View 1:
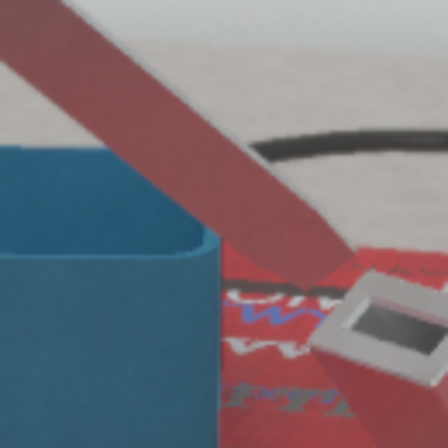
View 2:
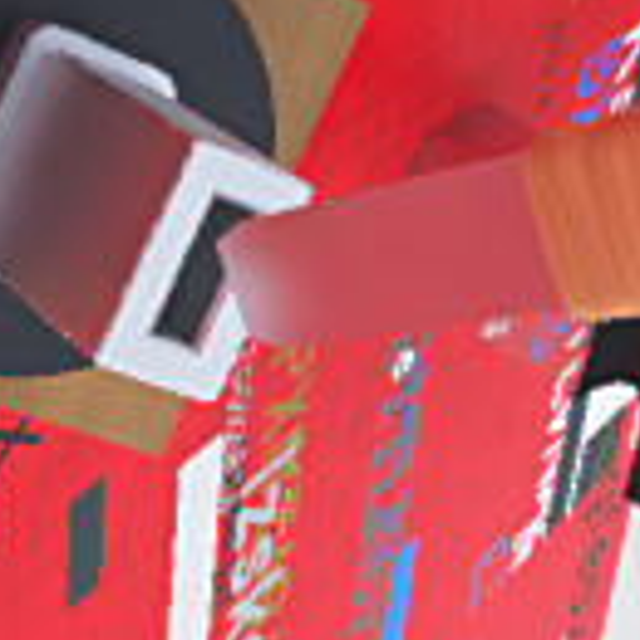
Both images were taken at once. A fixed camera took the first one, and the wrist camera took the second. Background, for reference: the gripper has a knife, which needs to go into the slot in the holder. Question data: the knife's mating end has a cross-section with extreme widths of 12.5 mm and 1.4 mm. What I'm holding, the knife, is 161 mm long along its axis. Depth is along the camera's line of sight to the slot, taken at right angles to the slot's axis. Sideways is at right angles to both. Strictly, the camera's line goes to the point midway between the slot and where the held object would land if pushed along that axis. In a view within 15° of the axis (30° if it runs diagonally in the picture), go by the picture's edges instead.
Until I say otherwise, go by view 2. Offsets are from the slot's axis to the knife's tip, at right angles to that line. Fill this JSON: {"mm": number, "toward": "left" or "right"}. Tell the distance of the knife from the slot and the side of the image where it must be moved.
{"mm": 1.8, "toward": "right"}

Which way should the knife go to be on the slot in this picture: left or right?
right

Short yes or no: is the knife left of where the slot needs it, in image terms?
Yes

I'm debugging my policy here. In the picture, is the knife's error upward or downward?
Upward

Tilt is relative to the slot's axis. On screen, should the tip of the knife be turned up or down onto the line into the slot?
up

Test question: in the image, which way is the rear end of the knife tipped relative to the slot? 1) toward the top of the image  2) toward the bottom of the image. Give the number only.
1

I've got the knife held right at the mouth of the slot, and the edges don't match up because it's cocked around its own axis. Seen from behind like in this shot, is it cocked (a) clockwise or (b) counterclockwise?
b
